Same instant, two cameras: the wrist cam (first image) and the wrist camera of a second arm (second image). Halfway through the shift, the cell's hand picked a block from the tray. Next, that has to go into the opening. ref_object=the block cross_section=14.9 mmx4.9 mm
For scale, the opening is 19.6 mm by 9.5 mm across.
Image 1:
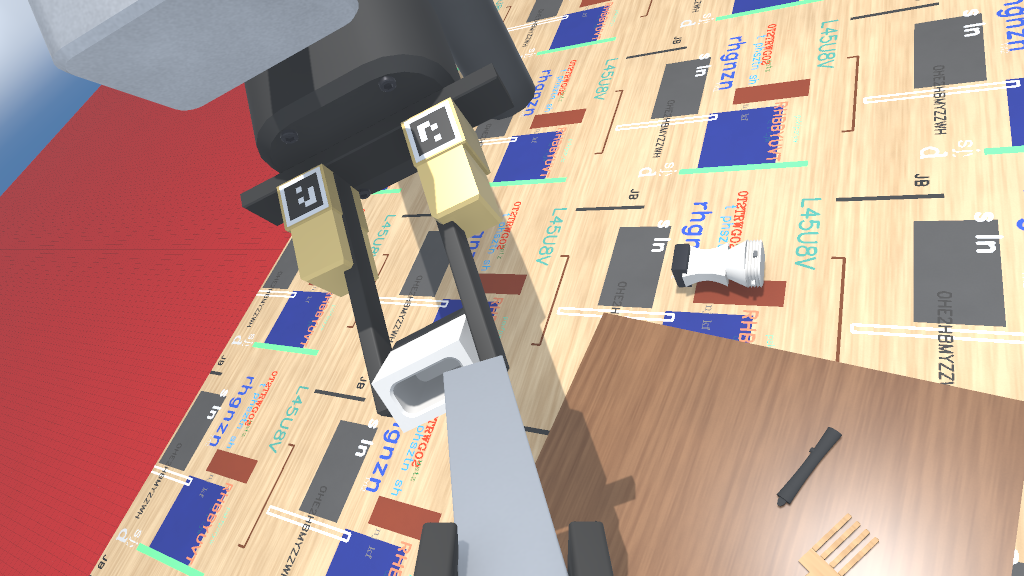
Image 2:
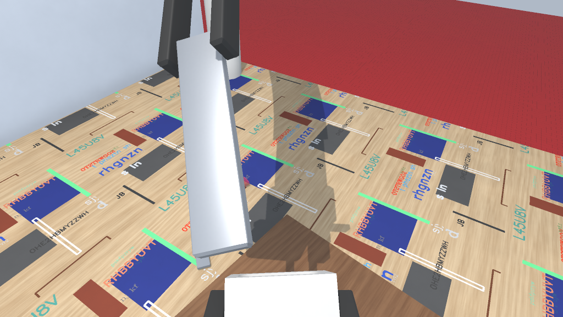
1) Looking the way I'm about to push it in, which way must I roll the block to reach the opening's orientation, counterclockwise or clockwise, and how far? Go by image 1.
Counterclockwise, 13.9°.

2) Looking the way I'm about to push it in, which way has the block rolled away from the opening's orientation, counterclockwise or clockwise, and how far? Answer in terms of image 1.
Clockwise, 13.9°.

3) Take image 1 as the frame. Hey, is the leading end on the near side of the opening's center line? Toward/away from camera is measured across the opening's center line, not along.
Yes

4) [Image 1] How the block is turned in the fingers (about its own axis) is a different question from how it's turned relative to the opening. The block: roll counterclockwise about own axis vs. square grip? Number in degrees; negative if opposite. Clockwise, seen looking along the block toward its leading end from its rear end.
+14.2

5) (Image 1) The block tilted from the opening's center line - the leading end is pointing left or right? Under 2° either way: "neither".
Left

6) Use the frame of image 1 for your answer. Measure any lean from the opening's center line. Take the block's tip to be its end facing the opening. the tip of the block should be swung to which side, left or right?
right
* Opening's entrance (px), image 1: [430, 387]
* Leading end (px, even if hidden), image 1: [475, 371]
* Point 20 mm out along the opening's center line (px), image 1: [415, 427]
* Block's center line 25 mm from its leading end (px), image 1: [485, 425]
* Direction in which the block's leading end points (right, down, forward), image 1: [-0.14, -0.32, 0.94]
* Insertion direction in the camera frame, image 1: [0.03, -0.29, 0.96]
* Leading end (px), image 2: [223, 252]
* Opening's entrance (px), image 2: [279, 273]
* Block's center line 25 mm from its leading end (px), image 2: [213, 163]
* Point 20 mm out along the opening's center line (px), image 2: [276, 196]
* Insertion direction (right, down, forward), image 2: [0.04, 0.96, -0.28]
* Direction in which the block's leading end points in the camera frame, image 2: [0.18, 0.91, -0.38]
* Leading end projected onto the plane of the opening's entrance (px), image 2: [223, 276]
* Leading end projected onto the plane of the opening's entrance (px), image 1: [477, 361]
